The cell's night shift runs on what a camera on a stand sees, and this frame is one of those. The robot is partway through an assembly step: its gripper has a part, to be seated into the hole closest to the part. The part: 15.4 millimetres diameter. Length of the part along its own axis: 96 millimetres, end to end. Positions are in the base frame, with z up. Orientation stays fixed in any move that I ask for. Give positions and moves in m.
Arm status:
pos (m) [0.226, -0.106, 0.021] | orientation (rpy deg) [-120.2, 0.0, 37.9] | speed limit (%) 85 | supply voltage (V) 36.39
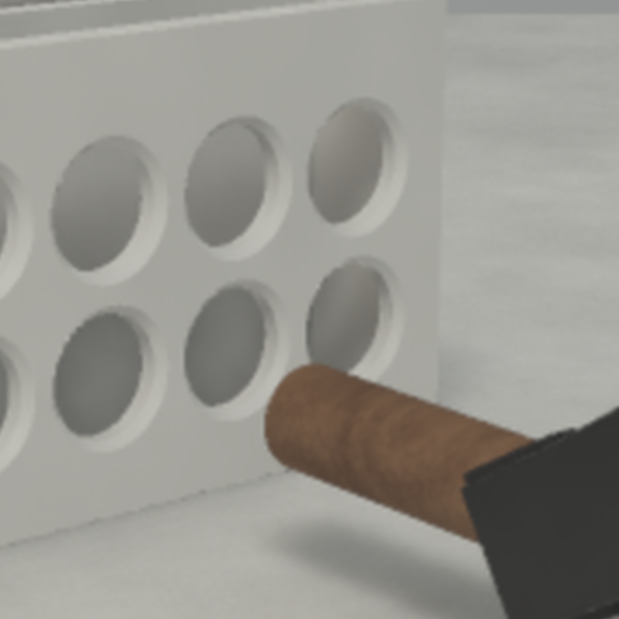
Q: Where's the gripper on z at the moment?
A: 0.021

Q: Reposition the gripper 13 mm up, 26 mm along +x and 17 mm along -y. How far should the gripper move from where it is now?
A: [0.026, -0.017, 0.013]

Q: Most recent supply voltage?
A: 36.39 V
